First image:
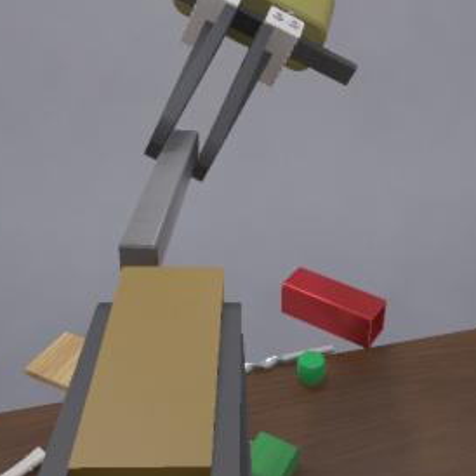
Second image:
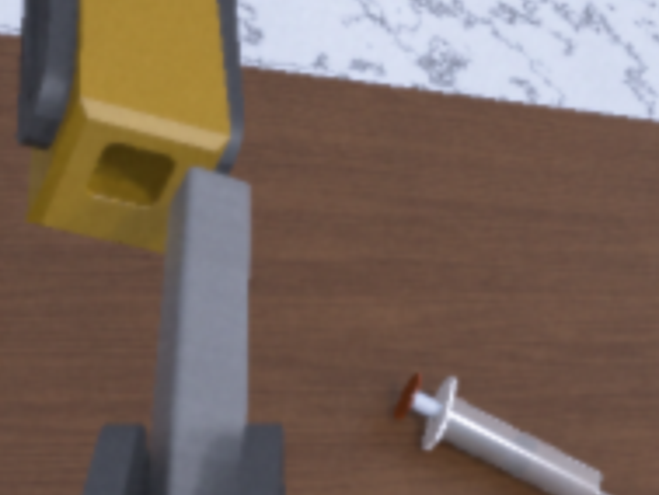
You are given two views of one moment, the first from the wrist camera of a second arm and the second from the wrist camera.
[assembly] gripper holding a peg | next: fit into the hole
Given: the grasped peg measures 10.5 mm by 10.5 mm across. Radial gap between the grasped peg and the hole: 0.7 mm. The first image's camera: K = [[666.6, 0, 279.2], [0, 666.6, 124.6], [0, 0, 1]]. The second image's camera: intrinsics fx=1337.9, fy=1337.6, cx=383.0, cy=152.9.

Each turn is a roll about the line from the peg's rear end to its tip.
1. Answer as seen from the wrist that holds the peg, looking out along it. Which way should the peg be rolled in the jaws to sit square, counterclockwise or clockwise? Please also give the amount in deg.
Counterclockwise, 25°

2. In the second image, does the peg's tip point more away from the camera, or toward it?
Away
